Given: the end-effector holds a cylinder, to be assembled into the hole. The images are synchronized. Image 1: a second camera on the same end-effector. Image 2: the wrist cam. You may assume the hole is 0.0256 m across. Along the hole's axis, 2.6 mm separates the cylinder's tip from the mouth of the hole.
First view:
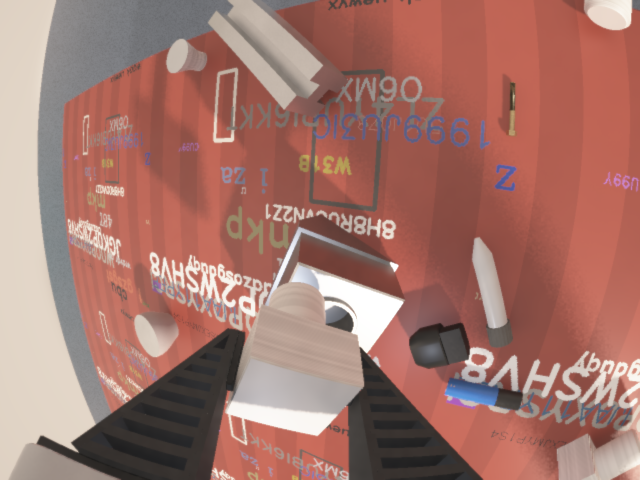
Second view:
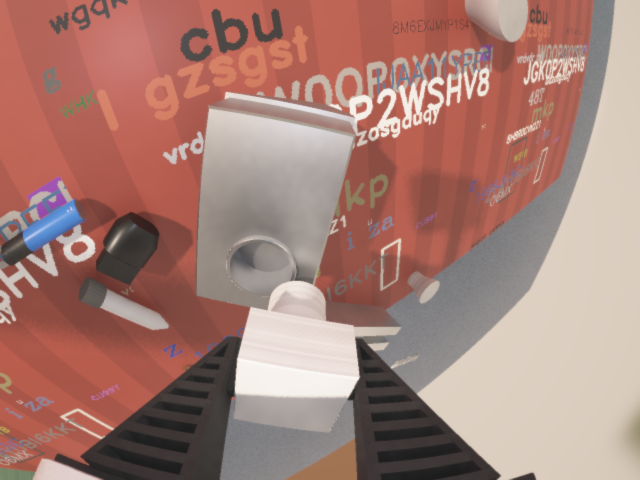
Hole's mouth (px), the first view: (325, 325)
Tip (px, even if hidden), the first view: (297, 301)
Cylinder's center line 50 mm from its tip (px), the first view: (289, 402)
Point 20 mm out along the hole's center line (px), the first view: (326, 358)
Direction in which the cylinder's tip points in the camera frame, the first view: [0.00, -0.47, 0.88]
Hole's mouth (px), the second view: (260, 269)
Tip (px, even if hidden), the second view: (297, 300)
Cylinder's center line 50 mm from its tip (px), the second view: (289, 401)
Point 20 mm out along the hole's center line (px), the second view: (252, 302)
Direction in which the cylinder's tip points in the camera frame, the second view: [0.00, -0.47, 0.88]
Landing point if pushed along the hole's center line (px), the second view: (298, 296)
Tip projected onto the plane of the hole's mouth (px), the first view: (297, 297)
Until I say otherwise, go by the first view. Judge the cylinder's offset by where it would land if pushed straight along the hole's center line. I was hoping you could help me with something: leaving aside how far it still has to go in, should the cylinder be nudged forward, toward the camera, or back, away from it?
back
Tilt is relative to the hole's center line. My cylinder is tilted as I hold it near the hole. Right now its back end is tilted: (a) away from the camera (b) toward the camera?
a
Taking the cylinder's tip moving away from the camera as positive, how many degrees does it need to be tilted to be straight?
1.8°
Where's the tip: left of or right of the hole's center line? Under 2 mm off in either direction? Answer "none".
Left
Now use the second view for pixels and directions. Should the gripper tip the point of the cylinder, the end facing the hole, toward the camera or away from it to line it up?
Toward the camera
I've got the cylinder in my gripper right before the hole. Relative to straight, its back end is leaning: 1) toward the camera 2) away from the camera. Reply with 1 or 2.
1
